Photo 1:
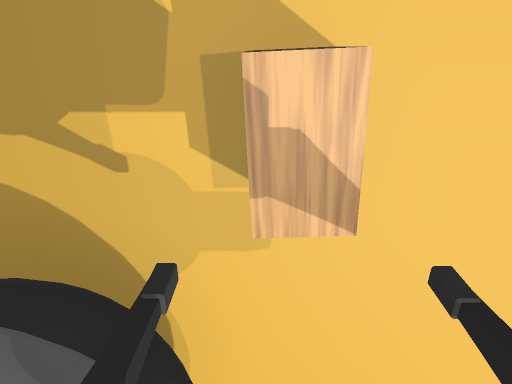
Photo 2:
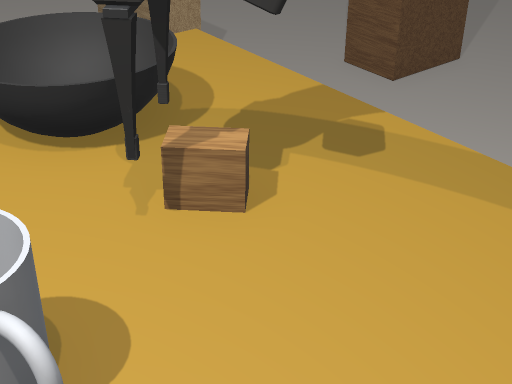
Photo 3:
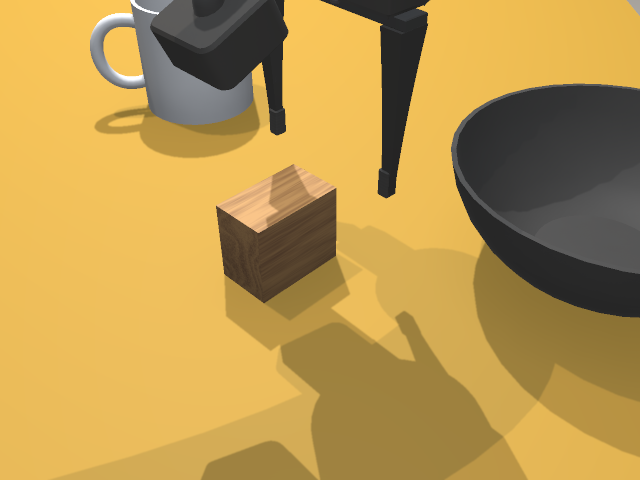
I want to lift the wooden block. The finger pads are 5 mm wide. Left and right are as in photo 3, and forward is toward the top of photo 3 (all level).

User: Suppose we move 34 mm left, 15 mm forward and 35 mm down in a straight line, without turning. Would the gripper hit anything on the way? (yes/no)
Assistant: yes
